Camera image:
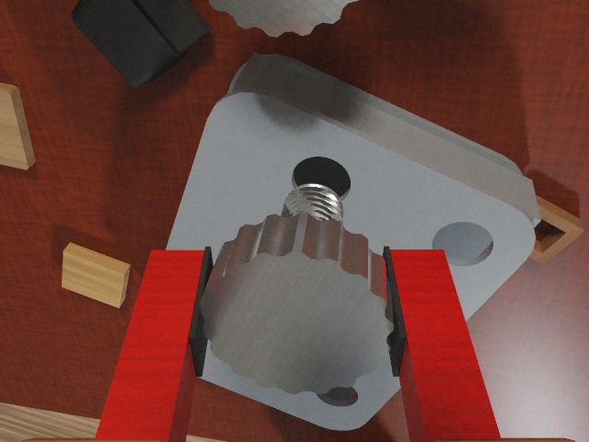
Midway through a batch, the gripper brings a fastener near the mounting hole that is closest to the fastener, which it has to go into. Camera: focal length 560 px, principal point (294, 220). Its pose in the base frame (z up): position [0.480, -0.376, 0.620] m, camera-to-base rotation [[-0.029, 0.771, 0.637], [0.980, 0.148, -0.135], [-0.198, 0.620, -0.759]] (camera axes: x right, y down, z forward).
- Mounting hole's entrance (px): (320, 182)
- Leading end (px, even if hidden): (313, 208)
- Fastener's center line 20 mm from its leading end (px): (306, 254)
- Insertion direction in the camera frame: [0.20, -0.62, 0.76]
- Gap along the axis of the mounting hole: 12 mm
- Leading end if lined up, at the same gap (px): (313, 208)
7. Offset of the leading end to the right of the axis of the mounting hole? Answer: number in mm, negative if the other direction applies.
0
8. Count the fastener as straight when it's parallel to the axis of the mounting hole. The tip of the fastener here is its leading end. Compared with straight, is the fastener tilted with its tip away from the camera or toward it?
It's tilted with its tip away from the camera.
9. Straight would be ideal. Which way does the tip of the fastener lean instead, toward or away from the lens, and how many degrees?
Away from the lens, 6°
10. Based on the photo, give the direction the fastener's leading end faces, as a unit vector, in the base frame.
[0.10, -0.08, -0.99]
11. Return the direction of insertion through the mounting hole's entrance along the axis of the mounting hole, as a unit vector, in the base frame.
[0.00, 0.00, -1.00]
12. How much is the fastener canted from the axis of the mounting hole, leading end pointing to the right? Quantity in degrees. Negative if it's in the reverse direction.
-4
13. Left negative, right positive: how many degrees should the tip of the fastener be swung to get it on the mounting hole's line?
4°
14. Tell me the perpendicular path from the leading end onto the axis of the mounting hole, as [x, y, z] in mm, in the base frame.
[0.2, -0.1, 0.0]
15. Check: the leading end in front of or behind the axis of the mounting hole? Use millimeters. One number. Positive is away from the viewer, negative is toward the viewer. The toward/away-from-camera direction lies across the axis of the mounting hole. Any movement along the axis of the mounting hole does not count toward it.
0
